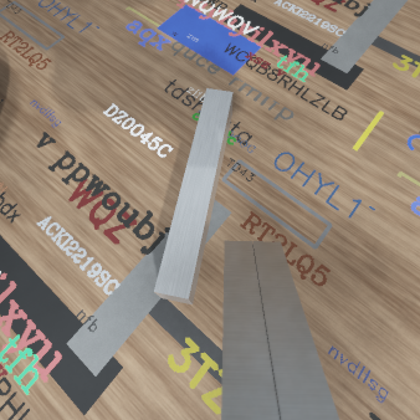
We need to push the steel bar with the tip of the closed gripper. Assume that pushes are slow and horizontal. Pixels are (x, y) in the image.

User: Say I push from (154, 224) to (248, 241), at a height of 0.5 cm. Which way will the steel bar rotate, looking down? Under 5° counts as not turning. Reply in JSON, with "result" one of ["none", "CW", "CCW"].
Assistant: {"result": "CCW"}
